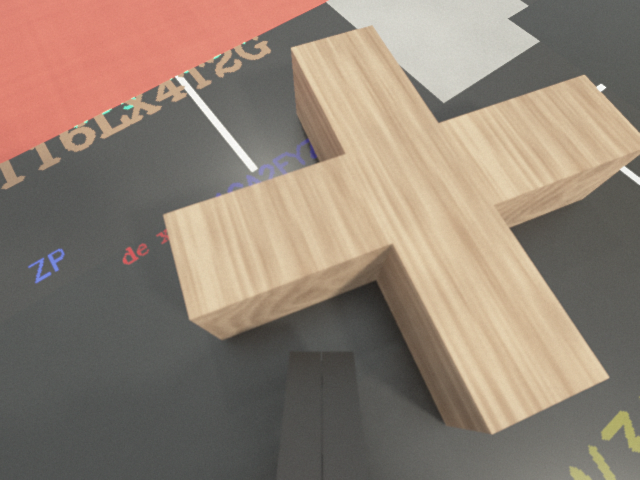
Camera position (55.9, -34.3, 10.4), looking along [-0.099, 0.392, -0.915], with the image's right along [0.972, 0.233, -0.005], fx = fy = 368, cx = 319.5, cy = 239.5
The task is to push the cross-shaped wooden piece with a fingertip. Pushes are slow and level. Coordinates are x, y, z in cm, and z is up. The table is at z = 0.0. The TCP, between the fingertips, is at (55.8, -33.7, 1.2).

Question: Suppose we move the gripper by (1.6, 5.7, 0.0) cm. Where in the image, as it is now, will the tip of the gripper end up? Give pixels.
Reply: (418, 182)

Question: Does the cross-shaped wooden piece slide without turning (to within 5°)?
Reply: Yes

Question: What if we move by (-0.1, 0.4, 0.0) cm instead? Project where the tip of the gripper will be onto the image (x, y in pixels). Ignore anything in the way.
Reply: (320, 350)

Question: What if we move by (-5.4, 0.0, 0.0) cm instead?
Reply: (112, 317)
